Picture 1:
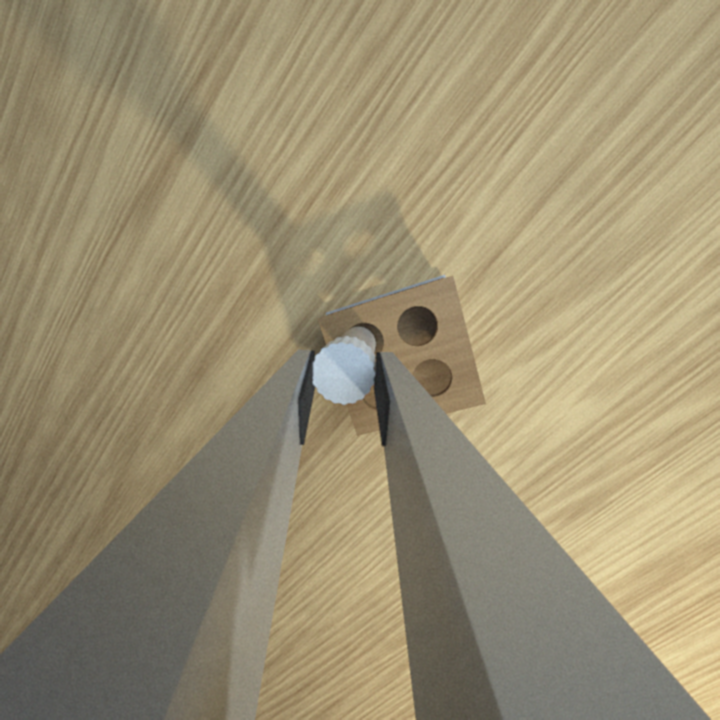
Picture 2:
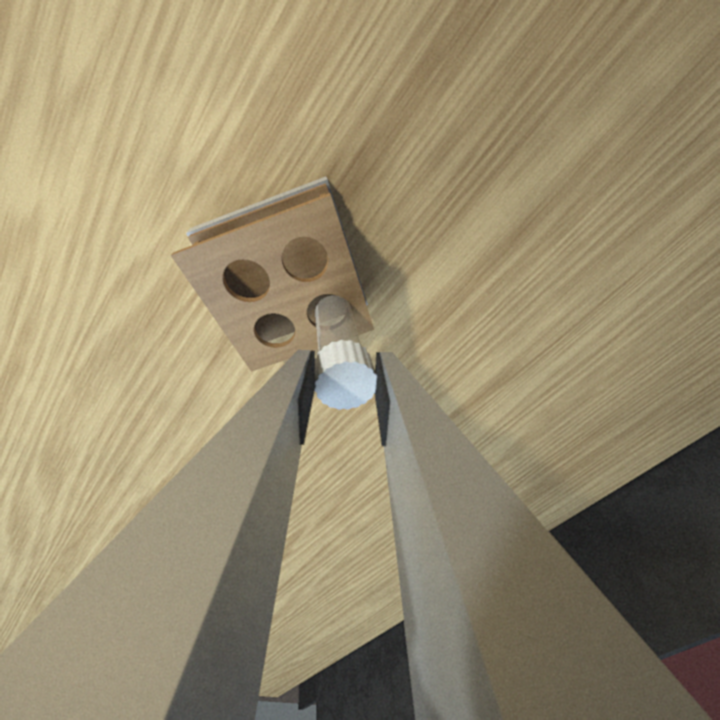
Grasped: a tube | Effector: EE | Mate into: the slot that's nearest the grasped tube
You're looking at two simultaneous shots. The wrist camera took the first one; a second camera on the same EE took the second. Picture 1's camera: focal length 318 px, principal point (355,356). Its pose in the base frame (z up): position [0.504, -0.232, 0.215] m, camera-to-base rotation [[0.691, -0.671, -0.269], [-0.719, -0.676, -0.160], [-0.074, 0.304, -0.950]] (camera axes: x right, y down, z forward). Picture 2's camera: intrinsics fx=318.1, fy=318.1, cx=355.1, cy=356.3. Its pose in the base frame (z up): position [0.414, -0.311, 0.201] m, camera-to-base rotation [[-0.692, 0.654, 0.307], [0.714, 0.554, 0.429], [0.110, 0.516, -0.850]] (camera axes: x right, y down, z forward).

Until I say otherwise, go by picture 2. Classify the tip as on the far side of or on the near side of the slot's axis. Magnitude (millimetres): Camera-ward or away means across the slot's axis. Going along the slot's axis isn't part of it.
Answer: 0 mm
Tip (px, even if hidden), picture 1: (358,343)
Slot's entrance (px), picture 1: (364,342)
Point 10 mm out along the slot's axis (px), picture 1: (362,345)
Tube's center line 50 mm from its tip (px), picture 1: (347,364)
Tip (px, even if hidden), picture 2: (333,311)
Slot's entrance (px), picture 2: (327,312)
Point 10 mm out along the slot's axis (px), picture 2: (328,321)
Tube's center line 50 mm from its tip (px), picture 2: (342,365)
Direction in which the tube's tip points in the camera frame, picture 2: [-0.14, -0.58, 0.80]
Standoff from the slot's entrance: 0 mm
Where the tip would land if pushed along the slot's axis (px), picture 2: (333,311)
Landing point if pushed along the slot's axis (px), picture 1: (358,343)
